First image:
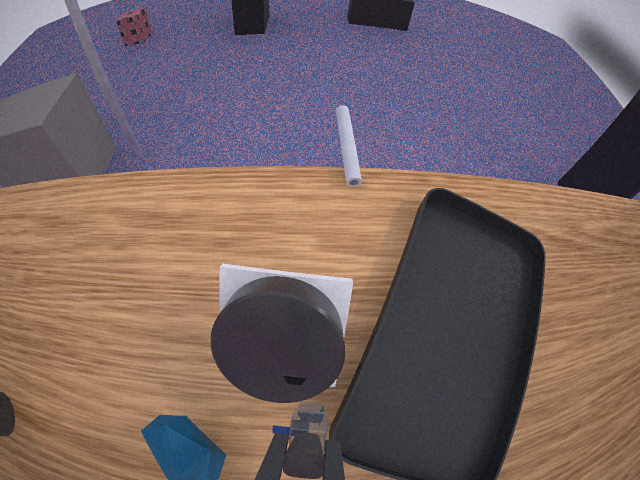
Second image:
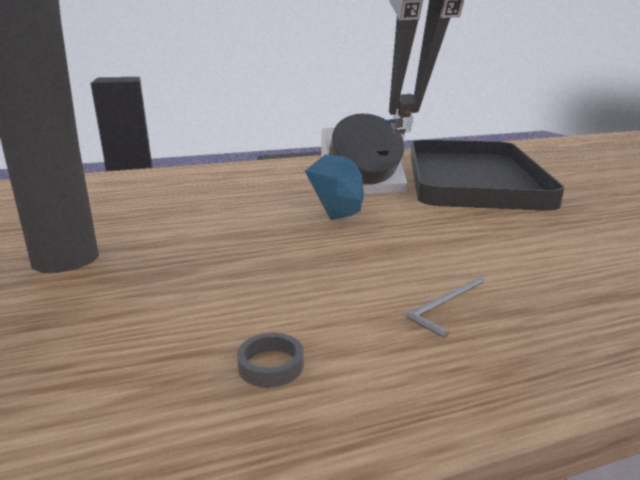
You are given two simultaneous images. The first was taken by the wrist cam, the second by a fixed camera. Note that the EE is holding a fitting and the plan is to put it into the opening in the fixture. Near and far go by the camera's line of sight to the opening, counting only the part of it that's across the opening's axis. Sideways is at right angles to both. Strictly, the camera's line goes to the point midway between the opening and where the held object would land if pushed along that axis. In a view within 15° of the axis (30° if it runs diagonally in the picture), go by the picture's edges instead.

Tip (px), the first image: (311, 406)
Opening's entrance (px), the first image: (294, 380)
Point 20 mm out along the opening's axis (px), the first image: (292, 402)
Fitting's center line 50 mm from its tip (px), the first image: (304, 463)
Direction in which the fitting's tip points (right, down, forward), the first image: [0.04, -0.02, 1.00]
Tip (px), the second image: (398, 140)
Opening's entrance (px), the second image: (383, 153)
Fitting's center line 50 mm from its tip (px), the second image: (406, 100)
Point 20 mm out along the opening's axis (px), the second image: (387, 141)
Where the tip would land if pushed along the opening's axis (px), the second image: (393, 153)
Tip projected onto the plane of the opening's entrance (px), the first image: (312, 383)

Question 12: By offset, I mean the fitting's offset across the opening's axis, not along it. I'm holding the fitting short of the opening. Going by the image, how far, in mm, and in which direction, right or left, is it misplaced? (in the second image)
10.2 mm, right

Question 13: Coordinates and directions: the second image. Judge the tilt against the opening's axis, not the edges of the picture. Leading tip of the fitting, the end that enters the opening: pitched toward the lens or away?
Toward the lens

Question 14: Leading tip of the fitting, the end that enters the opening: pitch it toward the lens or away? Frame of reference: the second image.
Away

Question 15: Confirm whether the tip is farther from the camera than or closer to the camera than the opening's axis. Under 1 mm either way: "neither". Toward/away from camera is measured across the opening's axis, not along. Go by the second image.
Farther

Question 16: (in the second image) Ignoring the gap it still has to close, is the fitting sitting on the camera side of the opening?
No

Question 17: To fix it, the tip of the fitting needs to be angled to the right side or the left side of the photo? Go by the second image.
It needs to be angled to the left side.

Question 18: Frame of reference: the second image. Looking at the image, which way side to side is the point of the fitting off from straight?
Right

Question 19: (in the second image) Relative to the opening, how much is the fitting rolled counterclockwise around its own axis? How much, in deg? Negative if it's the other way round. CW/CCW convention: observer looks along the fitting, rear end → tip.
2.4

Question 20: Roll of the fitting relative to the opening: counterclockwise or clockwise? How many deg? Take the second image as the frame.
Counterclockwise, 2.4°

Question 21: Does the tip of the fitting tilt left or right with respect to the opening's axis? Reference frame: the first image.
Right

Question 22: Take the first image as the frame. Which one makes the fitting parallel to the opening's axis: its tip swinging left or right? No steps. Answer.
Left
